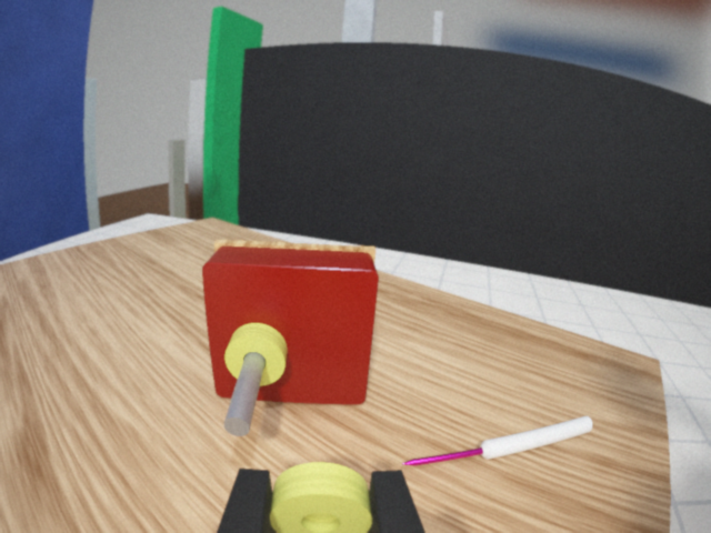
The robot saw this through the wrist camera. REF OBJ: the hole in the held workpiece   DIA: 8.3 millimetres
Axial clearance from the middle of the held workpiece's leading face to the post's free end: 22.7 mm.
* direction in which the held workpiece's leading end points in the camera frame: [-0.06, -0.32, 0.95]
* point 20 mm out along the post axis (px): [222, 482]
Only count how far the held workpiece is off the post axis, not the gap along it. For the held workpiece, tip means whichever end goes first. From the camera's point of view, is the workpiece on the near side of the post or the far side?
The near side.
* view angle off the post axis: 46 degrees
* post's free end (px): [236, 427]
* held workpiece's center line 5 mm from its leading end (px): [320, 508]
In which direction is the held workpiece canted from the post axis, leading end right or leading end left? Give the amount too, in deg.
right, 1 degree
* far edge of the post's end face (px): [236, 436]
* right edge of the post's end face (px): [249, 429]
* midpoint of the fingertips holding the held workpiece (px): [320, 499]
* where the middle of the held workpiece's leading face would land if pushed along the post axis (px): [321, 425]
